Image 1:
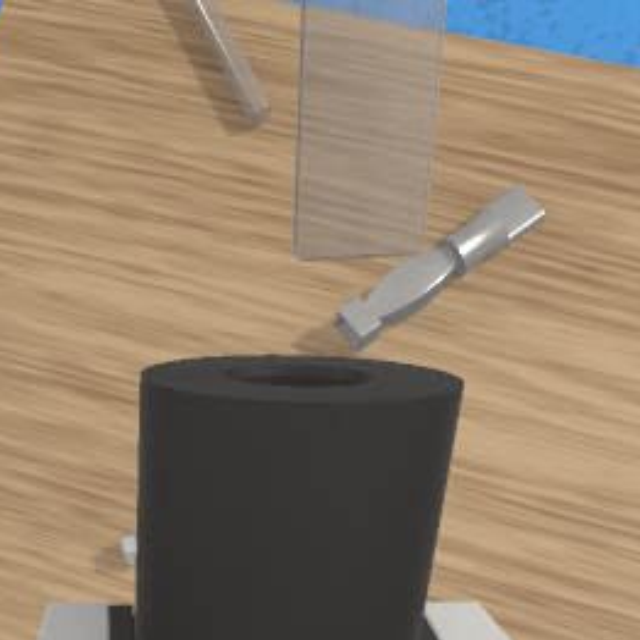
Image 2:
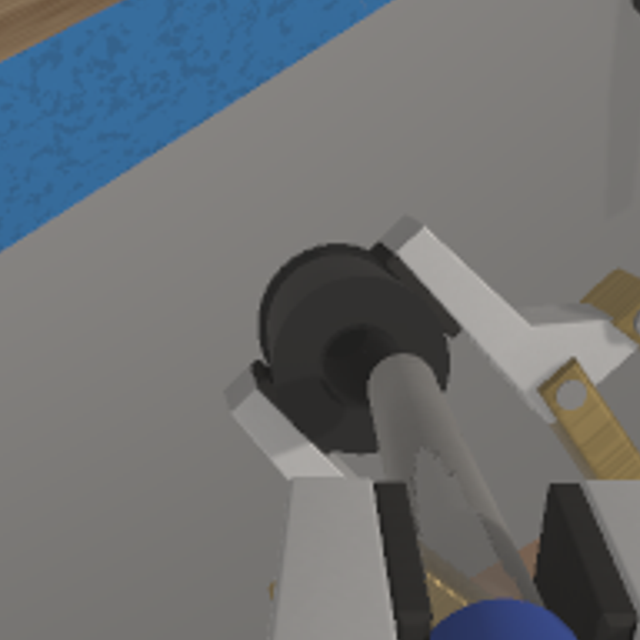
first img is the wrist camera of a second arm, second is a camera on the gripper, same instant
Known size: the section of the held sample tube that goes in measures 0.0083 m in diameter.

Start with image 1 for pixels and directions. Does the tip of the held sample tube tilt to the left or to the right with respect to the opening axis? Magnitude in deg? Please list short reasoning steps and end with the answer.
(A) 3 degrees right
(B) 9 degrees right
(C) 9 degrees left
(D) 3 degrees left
Tip at [356, 257]
10 mm back along its center line: [368, 75]
If it were straight, that would be at [378, 74]
The difference has a component of 10.0 px to the left
At about 17.01 px/mm, that's 10.0 / 17.01 = 0.6 mm
Its back end leans asin(0.6 / 10) = 3° that way, so its tip points to the right
Final answer: A
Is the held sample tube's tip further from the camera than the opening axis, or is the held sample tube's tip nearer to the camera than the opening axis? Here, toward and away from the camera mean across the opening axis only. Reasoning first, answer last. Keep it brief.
Tip at [356, 257], opening at [297, 375]
Gap along the axis ≈ 7.9 mm
Pushed straight in, it lands at [341, 383]
Its miss has a component of 6.8 px nearer to the camera
Scale that way ≈ 2.08 px/mm
Offset = 6.8 / 2.08 = 3.3 mm
Final answer: Nearer
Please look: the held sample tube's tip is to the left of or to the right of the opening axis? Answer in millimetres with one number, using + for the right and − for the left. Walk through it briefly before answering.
Tip at [356, 257], opening at [297, 375]
Gap along the axis ≈ 7.9 mm
Pushed straight in, it lands at [341, 383]
Its miss has a component of 45.0 px to the right
Scale that way ≈ 14.29 px/mm
Offset = 45.0 / 14.29 = 3.1 mm
Final answer: 3.1
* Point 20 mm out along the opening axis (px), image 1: [329, 44]
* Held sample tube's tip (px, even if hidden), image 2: [401, 385]
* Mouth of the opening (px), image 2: [360, 367]
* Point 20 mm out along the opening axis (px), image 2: [375, 392]
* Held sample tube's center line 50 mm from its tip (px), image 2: [437, 496]
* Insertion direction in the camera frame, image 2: [0.02, -0.30, 0.95]
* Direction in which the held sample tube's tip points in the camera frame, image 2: [0.07, -0.33, 0.94]
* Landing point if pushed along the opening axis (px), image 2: [394, 376]
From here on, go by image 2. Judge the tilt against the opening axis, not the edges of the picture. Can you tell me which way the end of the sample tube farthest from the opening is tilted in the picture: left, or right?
Left
